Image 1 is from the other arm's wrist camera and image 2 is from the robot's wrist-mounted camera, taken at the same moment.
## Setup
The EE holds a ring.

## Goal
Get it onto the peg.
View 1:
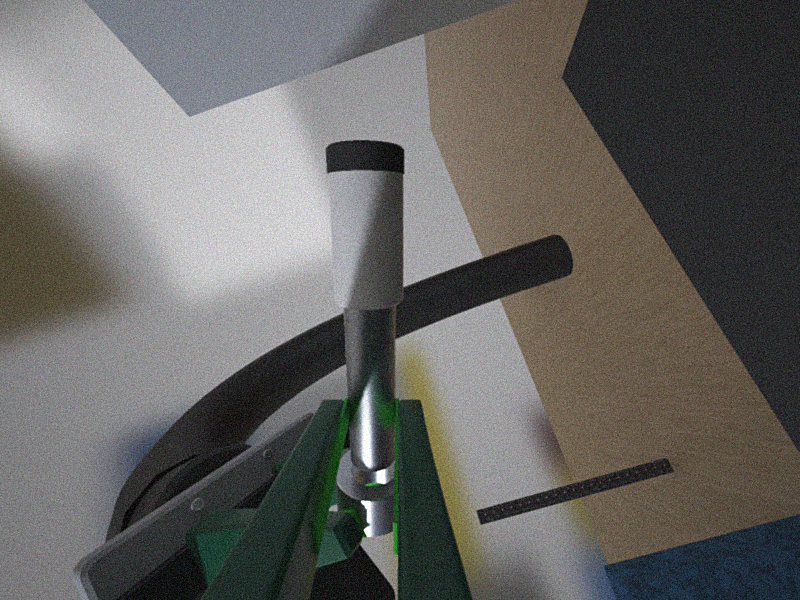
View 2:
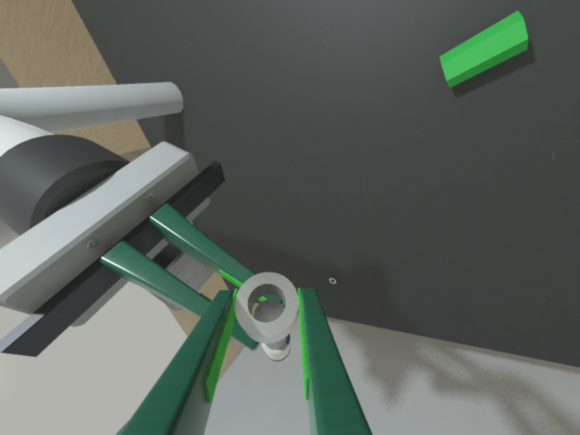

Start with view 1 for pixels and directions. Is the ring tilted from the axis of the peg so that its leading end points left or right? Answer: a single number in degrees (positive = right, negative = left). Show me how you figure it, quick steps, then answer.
Leading end at [374, 467]
10 mm back along its center line: [375, 494]
If it were straight, that would be at [375, 494]
The difference has a component of 0.0 px right
At about 3.29 px/mm, that's 0.0 / 3.29 = 0.0 mm
Its back end leans asin(0.0 / 10) = 0° that way
So: 0
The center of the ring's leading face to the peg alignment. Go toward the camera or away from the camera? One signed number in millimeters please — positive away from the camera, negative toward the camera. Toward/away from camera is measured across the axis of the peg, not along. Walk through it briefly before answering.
View 1: leading end at [374, 467], peg at [373, 454]
View 2: leading end at [269, 311], peg at [269, 315]
Let g be the gap along the axis, d the offset away from view 1's camera, and s the offset to the right in view 1
s ≈ 0.2 mm
In view 1 it looks 3.4 mm out along the axis: 0.76 g - 0.65 d = 3.4
In view 2 it looks 0.1 mm across the axis (right is positive): 0.59 d + 0.81 s = 0.1
Solving: g = 4.4 mm, d = -0.1 mm
So: +0.1
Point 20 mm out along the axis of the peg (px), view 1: [374, 508]
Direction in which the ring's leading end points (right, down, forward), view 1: [0.00, -0.96, -0.27]
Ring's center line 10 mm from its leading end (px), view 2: [267, 304]
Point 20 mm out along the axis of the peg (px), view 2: [265, 299]
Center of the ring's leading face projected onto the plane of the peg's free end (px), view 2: [269, 314]
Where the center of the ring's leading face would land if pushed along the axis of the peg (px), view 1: [374, 454]
